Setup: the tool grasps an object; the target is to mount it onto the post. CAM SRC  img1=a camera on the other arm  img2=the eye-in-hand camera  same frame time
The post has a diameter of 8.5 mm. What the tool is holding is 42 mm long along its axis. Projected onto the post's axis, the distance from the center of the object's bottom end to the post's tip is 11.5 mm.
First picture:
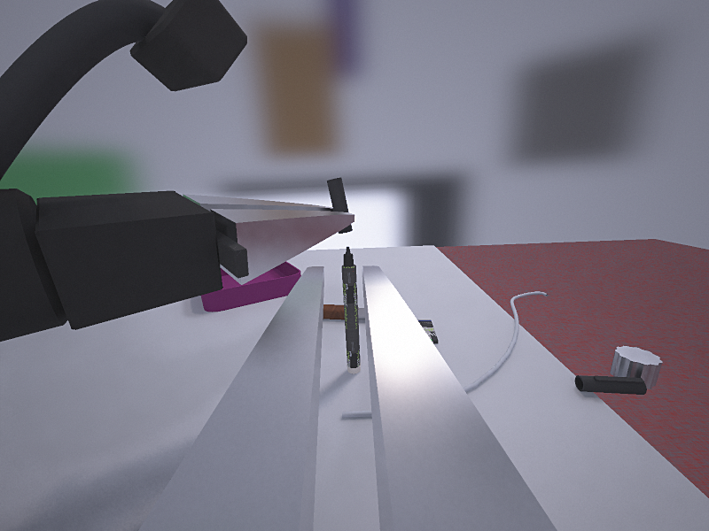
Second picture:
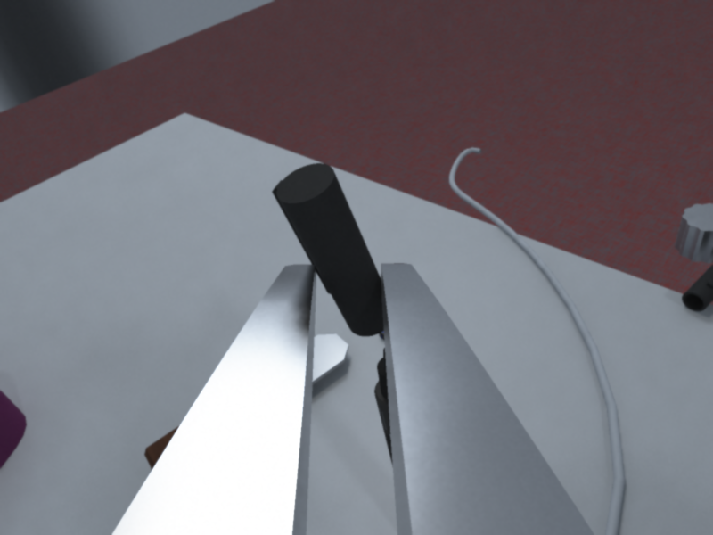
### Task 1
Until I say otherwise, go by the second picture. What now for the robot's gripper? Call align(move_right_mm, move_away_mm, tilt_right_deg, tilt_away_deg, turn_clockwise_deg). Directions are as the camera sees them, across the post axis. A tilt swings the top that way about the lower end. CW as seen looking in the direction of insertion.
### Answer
align(2.4, -0.9, 9, 4, 0)
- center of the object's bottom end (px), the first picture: (345, 232)
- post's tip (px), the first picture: (347, 246)
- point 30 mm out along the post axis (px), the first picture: (345, 209)
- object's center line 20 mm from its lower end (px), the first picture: (340, 207)
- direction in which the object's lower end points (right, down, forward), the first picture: [0.21, 0.95, 0.22]
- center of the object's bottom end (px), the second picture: (371, 317)
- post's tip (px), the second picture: (388, 349)
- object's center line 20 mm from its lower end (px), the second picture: (343, 260)
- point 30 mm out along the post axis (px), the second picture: (369, 258)
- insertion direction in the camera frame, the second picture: [0.17, 0.76, 0.63]
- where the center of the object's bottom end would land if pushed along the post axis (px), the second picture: (378, 349)
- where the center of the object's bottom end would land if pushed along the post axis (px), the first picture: (346, 246)
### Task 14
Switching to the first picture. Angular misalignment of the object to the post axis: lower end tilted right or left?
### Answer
right
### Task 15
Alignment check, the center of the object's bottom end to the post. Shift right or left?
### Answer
right
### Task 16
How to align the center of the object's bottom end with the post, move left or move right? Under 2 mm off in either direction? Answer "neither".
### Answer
neither
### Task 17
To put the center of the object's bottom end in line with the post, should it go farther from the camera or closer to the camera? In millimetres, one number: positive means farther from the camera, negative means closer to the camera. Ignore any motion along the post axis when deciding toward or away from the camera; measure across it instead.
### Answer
-2.3
